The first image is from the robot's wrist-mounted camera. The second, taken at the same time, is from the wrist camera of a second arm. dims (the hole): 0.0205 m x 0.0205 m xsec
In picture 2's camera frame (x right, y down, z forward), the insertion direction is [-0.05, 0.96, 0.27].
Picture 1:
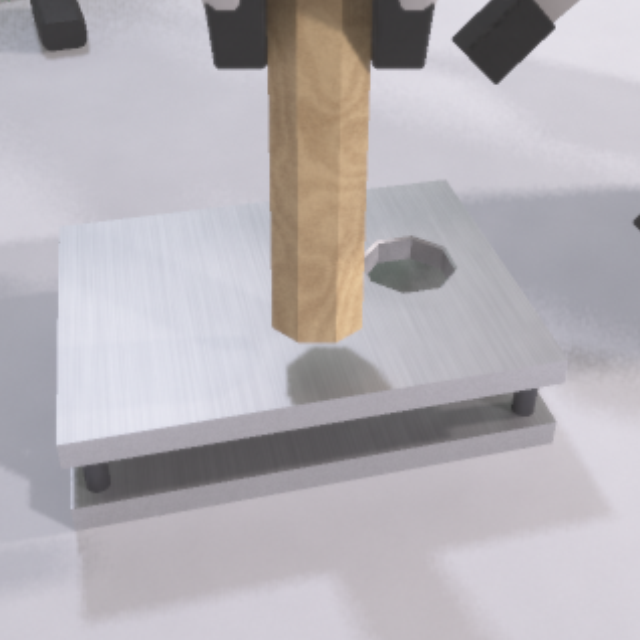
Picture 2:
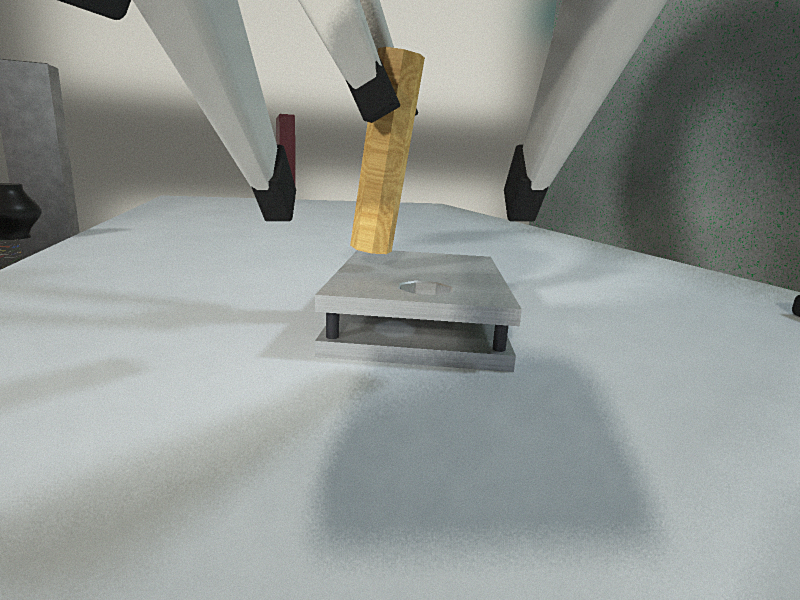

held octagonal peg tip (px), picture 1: (317,318)
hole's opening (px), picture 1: (407,263)
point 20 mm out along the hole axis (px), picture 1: (412,191)
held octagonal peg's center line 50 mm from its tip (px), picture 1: (318,79)
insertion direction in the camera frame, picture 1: [0.00, 0.84, 0.55]
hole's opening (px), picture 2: (425,287)
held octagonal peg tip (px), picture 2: (371,248)
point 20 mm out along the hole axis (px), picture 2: (428,238)
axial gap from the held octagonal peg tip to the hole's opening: 9.5 mm
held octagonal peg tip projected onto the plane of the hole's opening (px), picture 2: (370,268)
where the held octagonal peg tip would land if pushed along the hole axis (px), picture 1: (317,353)
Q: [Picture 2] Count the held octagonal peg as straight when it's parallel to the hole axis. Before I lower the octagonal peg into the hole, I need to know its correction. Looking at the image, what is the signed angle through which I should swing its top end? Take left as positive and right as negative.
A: 6.9°
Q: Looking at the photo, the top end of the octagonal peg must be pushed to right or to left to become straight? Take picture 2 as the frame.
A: left
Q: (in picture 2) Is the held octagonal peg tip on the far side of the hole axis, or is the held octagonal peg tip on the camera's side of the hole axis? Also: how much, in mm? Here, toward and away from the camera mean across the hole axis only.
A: far side, 30.0 mm
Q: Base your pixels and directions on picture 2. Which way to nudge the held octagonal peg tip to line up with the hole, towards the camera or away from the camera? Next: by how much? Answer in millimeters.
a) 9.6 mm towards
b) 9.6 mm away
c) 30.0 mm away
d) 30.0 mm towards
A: d
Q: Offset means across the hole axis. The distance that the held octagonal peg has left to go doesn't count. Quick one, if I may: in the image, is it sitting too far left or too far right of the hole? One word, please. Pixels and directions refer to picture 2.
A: left
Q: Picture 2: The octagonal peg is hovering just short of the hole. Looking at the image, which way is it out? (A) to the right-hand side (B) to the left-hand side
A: B
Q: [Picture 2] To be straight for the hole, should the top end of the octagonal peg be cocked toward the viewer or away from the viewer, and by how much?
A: Away from the viewer, 2.6°
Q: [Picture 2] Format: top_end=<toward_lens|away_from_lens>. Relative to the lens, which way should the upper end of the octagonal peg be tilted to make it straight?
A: top_end=away_from_lens
